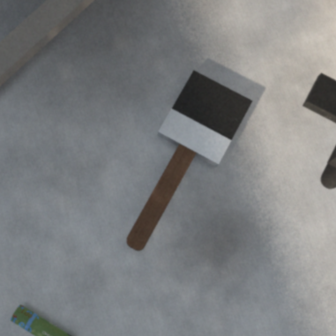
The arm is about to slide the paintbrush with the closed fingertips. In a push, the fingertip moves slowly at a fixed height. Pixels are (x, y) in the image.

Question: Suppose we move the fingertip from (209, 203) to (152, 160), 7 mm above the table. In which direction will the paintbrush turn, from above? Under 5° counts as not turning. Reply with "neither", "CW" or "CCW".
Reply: CW
